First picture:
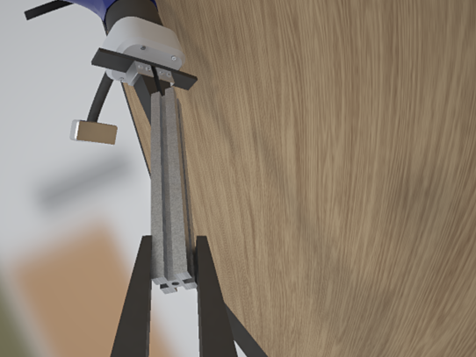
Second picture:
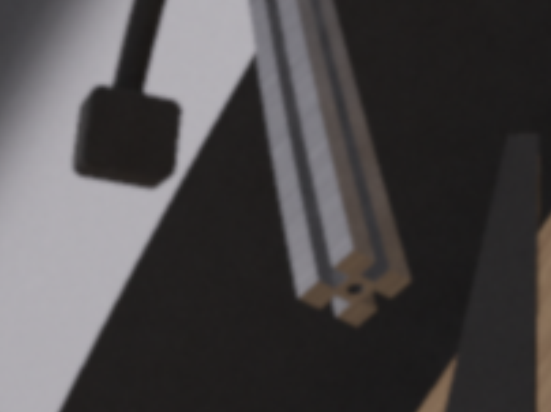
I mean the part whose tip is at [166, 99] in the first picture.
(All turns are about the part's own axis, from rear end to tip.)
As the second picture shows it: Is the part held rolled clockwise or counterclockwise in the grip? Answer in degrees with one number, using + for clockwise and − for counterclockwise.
20

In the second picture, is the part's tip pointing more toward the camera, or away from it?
Toward

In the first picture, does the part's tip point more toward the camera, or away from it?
Away
